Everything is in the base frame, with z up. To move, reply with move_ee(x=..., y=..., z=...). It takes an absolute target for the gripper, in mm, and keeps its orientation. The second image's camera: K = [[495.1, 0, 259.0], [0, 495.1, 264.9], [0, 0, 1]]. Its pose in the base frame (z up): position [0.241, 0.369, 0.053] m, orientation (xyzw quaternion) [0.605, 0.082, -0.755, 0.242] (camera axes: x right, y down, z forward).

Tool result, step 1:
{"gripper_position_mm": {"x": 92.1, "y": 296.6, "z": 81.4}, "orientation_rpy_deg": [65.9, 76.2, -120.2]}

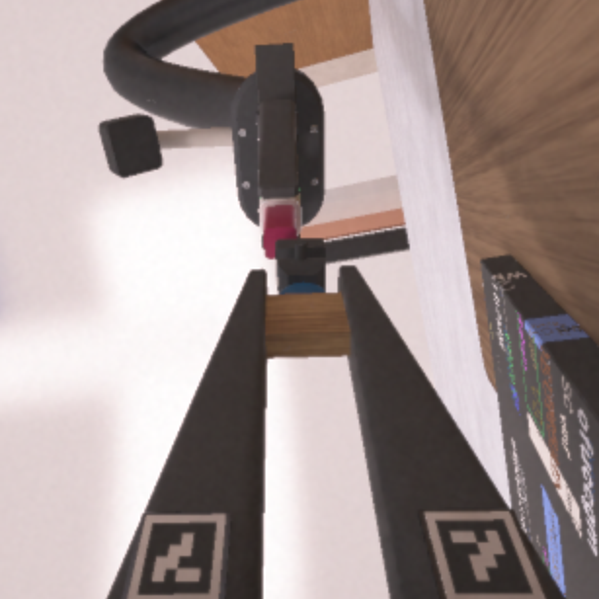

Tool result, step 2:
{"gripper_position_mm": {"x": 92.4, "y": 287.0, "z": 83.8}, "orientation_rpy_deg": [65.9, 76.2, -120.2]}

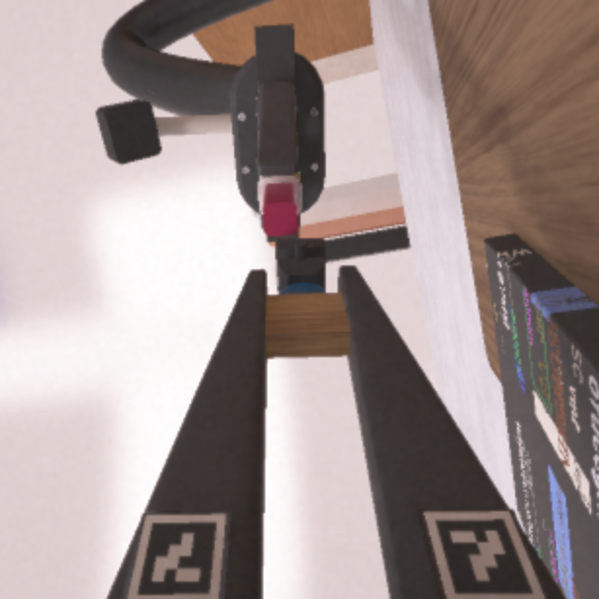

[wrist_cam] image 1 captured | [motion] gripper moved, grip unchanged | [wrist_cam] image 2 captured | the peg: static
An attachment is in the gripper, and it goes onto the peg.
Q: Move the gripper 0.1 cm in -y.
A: move_ee(x=92.4, y=286.0, z=83.8)
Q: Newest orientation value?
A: [65.9, 76.2, -120.2]
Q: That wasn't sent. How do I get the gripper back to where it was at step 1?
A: move_ee(x=92.1, y=296.6, z=81.4)
